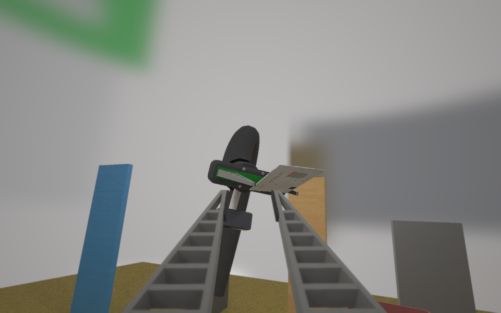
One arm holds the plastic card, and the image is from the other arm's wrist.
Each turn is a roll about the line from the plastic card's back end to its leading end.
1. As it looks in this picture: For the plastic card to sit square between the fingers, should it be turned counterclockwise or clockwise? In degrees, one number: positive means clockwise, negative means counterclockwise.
7.1
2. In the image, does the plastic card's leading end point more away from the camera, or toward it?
Toward
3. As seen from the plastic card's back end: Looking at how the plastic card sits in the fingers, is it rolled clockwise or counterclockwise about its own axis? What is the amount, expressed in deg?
Clockwise, 7.1 degrees
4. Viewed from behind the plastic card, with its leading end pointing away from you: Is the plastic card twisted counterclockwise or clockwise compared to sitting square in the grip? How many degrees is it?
Clockwise, 7.1 degrees
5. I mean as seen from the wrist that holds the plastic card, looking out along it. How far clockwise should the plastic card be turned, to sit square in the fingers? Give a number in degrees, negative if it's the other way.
-7.1
